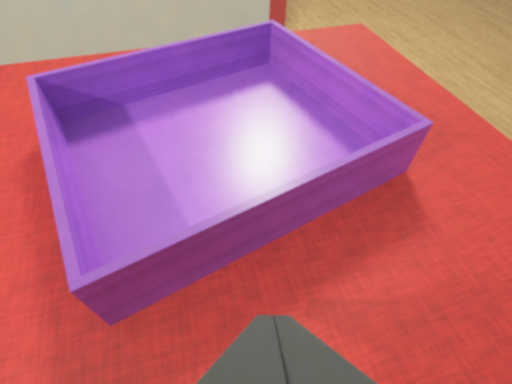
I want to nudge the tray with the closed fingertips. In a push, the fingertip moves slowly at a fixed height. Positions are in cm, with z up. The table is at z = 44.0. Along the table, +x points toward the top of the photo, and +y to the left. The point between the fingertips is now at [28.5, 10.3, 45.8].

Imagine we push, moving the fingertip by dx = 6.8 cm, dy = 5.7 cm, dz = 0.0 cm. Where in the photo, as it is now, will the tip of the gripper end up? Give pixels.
[158, 182]

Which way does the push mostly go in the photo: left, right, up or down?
up

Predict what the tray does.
It slides, and turns clockwise by about 20° (seen from above).
